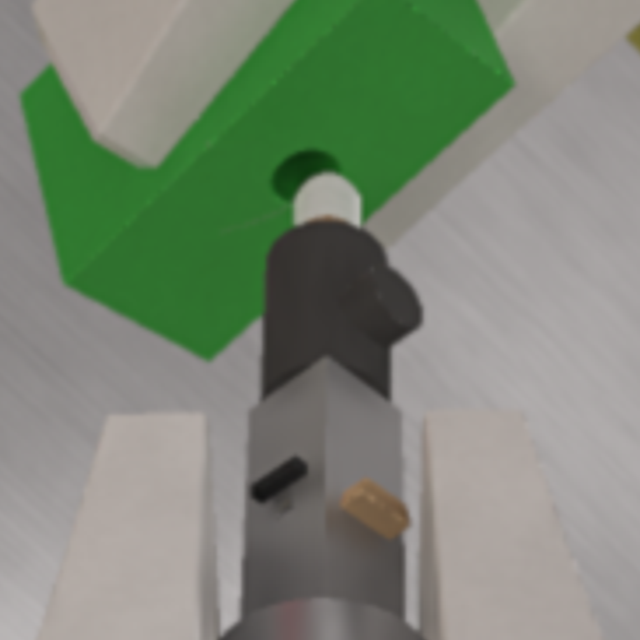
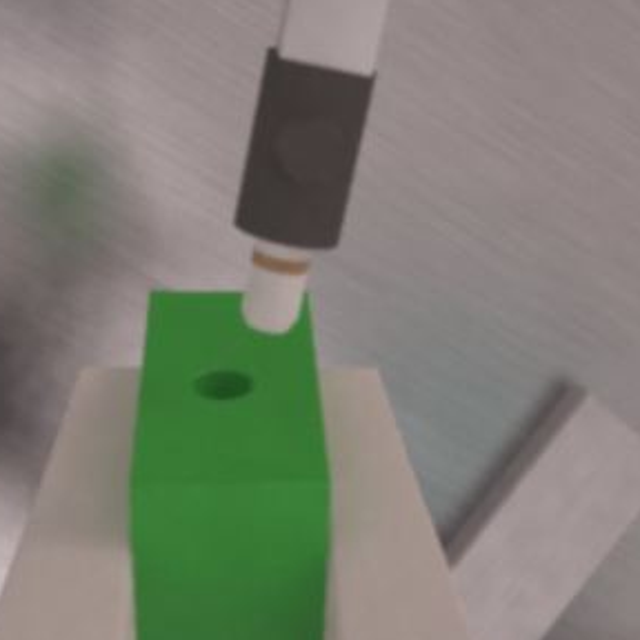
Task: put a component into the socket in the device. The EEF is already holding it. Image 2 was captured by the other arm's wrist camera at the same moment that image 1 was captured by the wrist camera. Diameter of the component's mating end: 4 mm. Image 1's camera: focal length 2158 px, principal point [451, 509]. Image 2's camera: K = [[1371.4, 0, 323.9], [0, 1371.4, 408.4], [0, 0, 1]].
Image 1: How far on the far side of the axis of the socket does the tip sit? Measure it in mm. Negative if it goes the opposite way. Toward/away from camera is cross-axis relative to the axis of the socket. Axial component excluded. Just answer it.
-4.2
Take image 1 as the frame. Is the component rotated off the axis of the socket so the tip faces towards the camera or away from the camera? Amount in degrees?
away, 5°
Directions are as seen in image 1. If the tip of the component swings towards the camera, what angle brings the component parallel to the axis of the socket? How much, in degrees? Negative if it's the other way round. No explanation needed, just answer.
5
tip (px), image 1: [328, 192]
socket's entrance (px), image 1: [306, 179]
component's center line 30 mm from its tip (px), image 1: [323, 562]
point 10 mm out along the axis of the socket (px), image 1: [342, 282]
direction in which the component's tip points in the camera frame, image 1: [-0.03, -0.75, 0.66]
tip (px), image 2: [266, 325]
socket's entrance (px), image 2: [222, 383]
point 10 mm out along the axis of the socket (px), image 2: [222, 261]
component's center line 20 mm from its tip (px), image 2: [325, 42]
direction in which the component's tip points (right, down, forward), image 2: [-0.21, 0.91, 0.35]
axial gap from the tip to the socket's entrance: 6.4 mm
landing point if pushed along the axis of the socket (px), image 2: [265, 403]
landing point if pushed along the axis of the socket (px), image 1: [304, 127]
